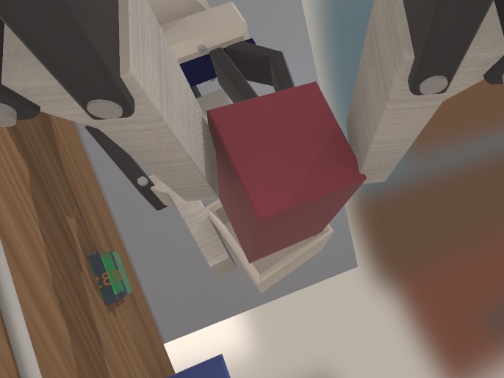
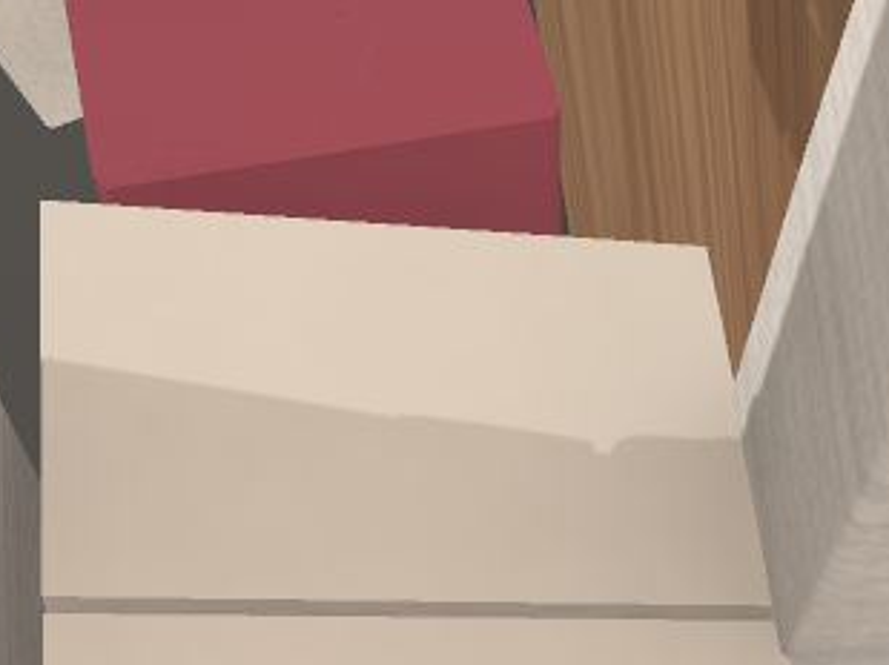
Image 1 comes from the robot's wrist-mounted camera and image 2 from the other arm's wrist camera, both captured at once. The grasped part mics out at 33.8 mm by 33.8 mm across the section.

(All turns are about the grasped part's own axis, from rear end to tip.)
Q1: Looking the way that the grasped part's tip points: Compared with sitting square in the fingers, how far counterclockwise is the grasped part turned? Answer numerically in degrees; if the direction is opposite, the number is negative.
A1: 18.9
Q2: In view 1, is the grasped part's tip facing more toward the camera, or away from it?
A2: away
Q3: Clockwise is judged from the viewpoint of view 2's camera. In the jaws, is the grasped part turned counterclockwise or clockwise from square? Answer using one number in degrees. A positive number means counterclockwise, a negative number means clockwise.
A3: -18.9
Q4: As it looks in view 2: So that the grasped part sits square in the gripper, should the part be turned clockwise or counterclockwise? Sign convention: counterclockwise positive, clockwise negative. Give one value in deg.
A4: 18.9
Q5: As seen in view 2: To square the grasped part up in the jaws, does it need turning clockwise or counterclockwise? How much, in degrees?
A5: counterclockwise, 18.9°
